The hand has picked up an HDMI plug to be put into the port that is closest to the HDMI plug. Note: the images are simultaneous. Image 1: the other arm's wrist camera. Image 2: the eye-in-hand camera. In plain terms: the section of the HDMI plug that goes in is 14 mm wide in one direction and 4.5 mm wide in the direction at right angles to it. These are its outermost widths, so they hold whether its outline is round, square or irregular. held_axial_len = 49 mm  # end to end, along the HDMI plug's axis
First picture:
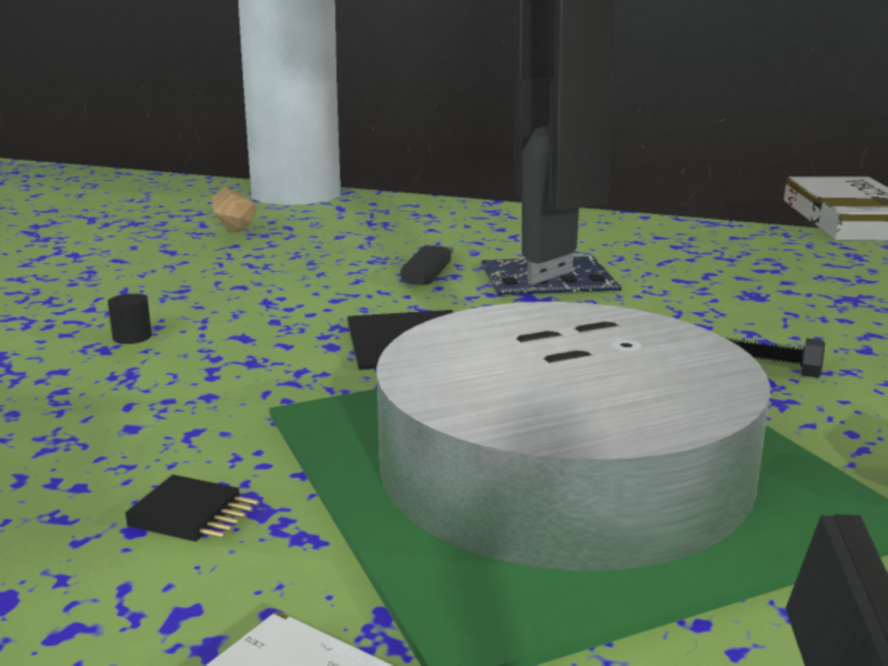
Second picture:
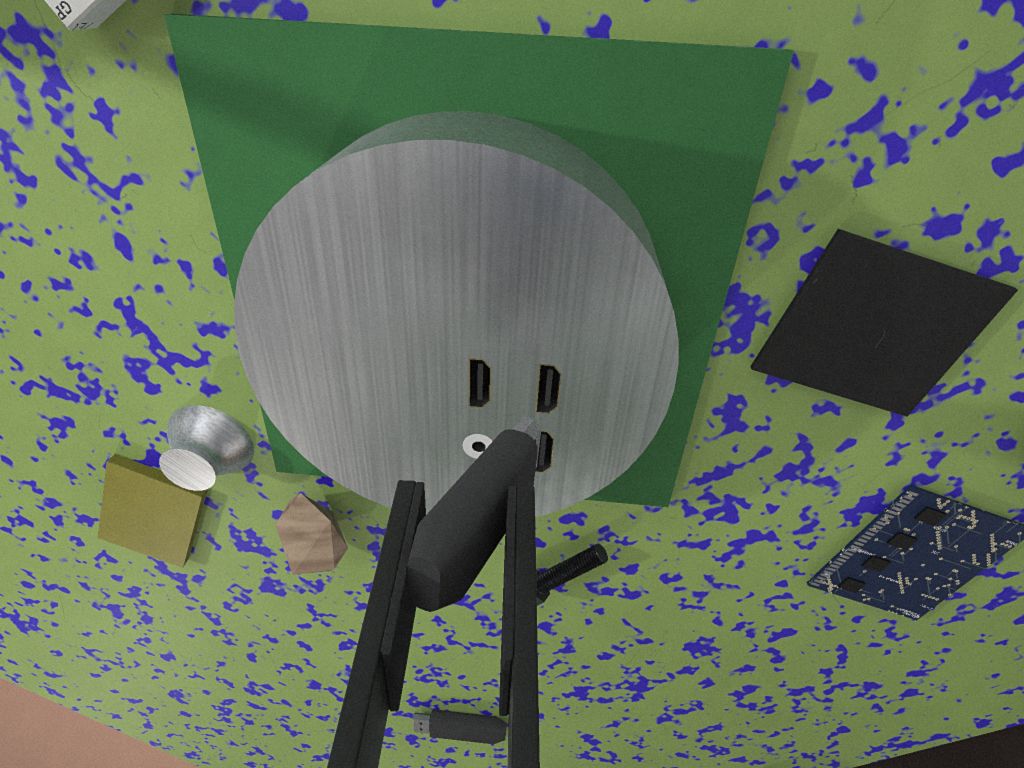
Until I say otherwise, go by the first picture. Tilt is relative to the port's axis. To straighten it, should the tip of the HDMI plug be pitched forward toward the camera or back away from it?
The tip should be pitched forward toward the camera.
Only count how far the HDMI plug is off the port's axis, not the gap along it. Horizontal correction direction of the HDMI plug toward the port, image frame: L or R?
L
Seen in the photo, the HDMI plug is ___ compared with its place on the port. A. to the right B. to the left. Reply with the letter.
A
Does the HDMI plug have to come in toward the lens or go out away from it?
out
